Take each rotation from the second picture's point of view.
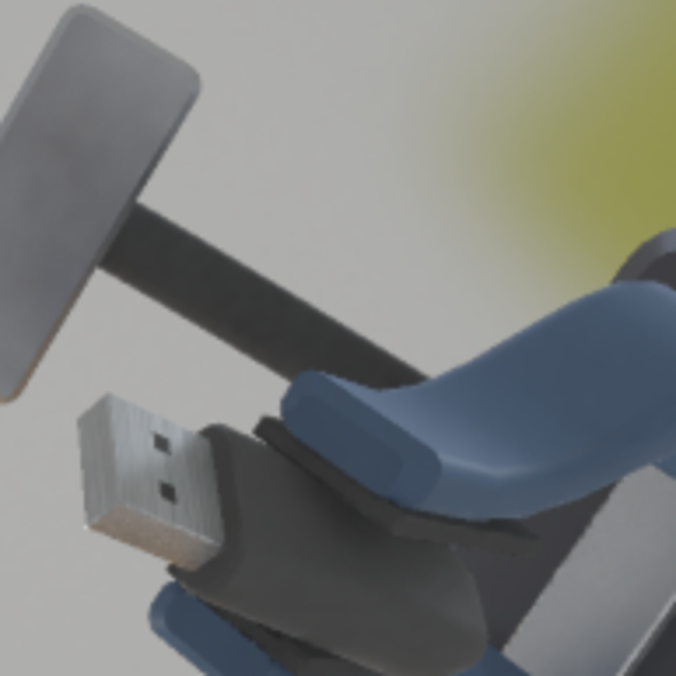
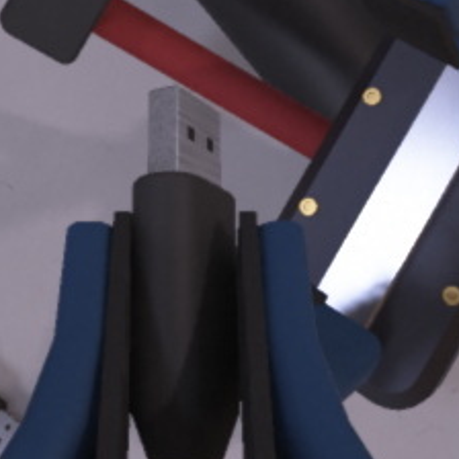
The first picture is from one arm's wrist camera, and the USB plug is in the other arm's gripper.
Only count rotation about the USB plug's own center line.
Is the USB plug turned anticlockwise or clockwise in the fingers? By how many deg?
29° anticlockwise

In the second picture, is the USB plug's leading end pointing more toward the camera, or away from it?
away

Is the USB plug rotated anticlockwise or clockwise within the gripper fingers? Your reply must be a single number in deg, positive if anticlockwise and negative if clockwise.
29
